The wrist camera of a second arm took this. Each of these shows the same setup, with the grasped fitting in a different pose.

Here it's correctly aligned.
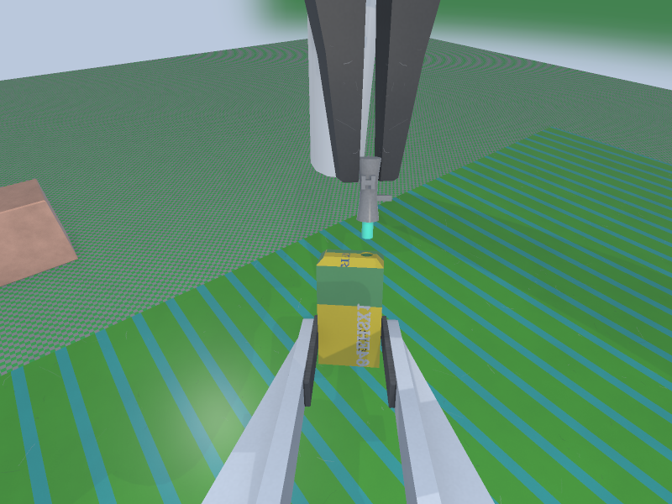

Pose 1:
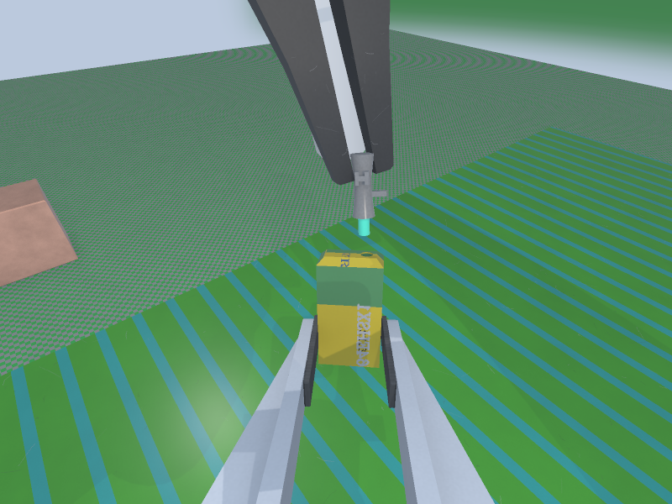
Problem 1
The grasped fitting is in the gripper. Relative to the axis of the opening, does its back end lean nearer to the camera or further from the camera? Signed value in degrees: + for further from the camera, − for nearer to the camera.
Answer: 0.3

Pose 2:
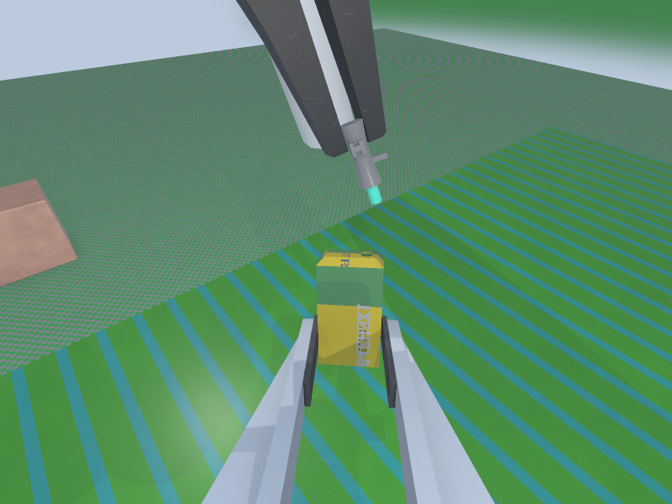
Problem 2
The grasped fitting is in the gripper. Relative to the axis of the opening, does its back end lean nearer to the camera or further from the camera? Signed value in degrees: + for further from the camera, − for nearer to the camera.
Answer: -7.3

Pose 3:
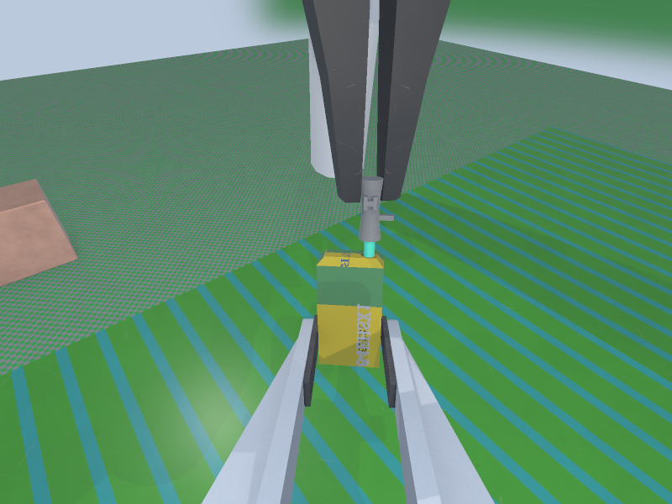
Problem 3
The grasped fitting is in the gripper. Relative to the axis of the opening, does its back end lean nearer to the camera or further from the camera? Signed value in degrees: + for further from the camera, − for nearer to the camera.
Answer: -1.5
